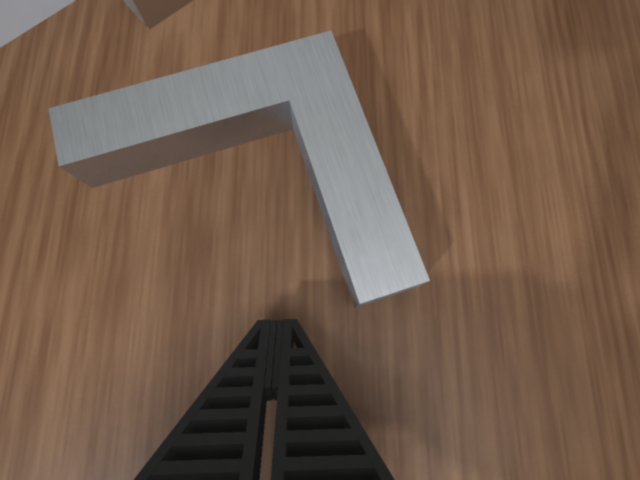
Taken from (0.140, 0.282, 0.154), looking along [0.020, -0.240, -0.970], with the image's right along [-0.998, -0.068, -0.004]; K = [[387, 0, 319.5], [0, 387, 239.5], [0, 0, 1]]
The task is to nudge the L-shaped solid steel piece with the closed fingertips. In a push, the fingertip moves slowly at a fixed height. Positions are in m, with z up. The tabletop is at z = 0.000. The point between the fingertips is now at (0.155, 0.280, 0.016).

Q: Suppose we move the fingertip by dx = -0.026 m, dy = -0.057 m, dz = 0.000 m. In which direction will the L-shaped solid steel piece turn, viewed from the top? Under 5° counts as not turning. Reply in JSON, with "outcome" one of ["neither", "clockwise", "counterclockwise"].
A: {"outcome": "counterclockwise"}

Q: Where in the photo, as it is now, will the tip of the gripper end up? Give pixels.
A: (359, 178)

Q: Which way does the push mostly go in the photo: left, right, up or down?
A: up

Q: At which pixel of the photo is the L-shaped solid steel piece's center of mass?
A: (267, 144)

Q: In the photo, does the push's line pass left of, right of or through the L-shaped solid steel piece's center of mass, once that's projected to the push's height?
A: Right of it

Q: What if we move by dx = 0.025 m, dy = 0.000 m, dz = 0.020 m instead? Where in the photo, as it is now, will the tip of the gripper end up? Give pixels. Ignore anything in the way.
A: (186, 319)

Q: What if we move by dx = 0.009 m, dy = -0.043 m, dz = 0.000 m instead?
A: (265, 209)

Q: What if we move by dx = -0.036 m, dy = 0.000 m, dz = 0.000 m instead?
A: (381, 334)
